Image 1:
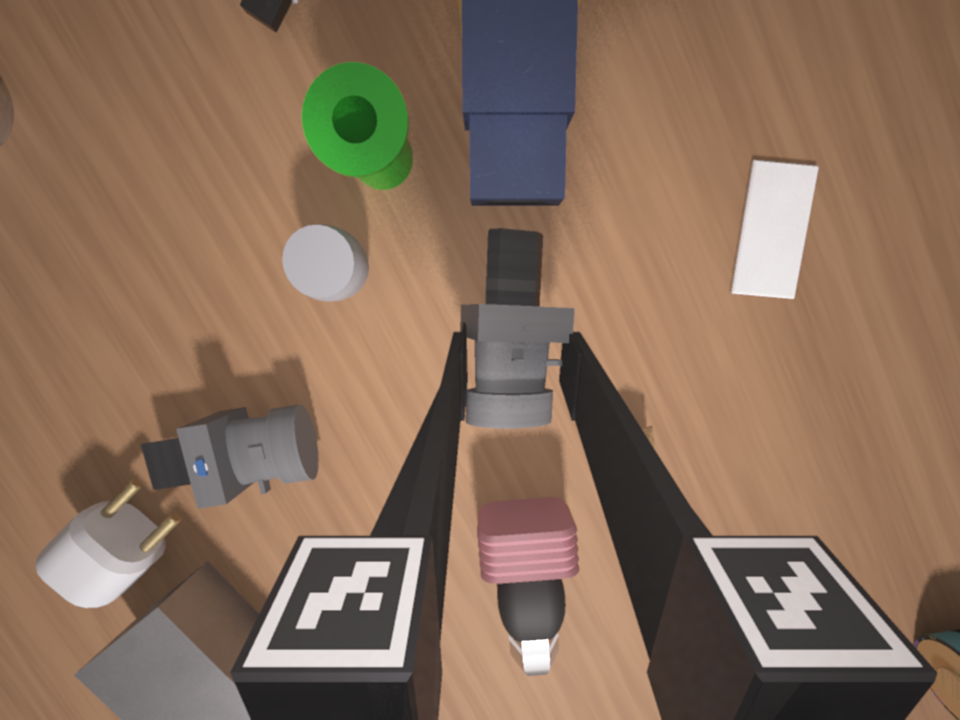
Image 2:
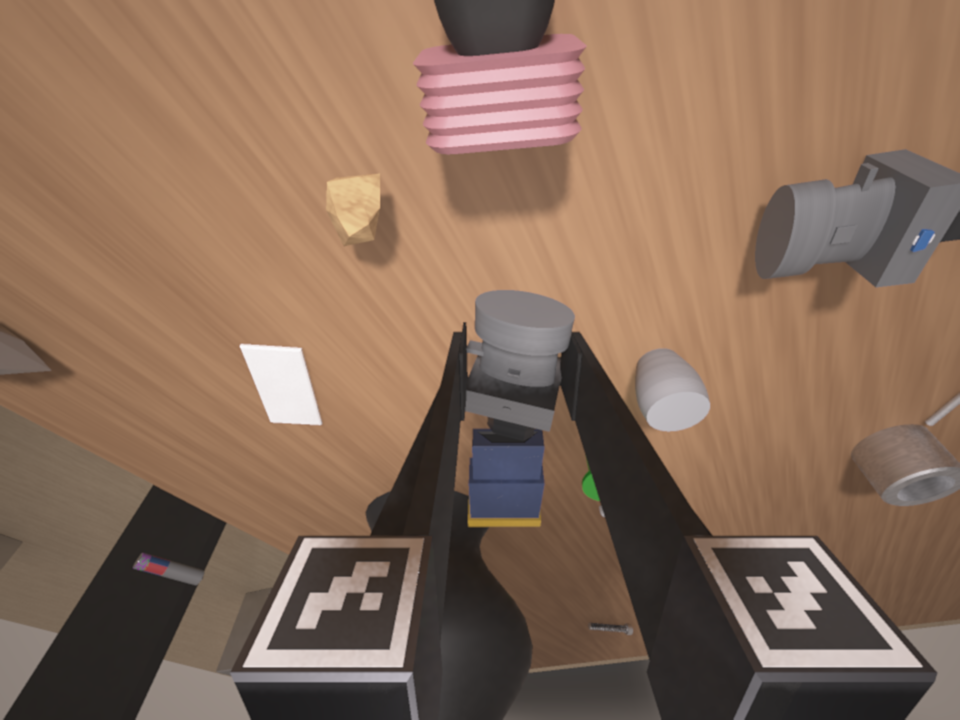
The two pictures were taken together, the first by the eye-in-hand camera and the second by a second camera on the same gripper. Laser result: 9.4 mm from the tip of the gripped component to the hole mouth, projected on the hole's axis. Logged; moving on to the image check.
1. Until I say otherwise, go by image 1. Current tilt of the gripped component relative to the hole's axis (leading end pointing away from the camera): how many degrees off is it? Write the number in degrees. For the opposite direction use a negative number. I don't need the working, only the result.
+1
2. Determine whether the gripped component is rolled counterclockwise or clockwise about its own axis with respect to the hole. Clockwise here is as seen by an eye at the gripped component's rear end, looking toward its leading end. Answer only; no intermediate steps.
Clockwise
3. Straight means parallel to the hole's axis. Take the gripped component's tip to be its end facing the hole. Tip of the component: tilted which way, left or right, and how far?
2° to the right
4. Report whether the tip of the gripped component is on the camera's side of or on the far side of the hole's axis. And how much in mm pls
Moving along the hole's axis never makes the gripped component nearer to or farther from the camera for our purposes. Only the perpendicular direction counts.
Camera's side, 5.6 mm
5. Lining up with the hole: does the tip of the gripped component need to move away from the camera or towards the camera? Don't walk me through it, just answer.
Away
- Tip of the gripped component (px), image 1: (517, 230)
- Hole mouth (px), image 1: (516, 202)
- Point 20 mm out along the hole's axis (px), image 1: (515, 266)
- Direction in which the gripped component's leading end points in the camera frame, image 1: [0.04, -0.99, -0.12]
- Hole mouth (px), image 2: (507, 437)
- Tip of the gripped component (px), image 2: (508, 434)
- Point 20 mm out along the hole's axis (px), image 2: (509, 404)
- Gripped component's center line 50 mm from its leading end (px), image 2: (521, 335)
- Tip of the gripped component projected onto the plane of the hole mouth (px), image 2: (508, 448)
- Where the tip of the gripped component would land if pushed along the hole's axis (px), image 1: (518, 198)
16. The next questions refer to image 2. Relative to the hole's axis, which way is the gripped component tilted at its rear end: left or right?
Right
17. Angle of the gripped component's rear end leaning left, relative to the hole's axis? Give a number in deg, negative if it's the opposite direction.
-2
